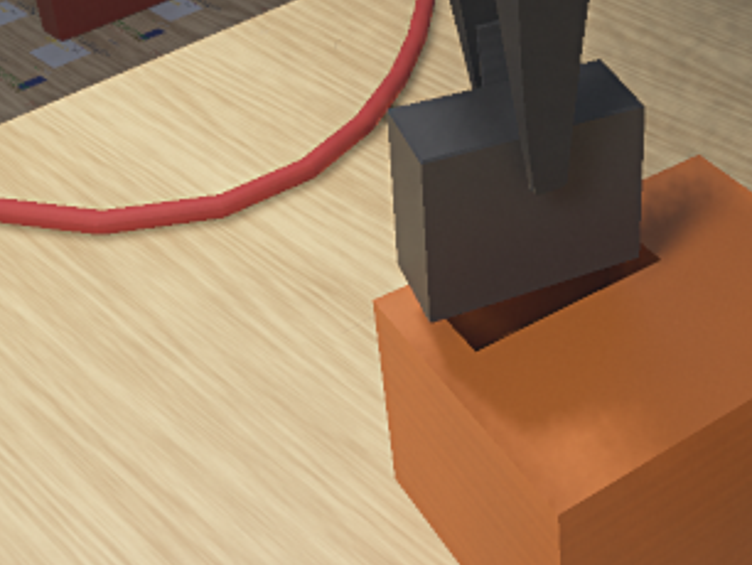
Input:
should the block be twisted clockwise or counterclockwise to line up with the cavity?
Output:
counterclockwise
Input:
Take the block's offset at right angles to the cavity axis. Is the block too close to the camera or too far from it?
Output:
Too close
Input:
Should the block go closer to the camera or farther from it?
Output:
Farther
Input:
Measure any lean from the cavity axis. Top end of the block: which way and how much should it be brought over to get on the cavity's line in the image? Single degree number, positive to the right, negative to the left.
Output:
-2°
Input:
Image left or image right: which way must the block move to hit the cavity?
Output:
Image right
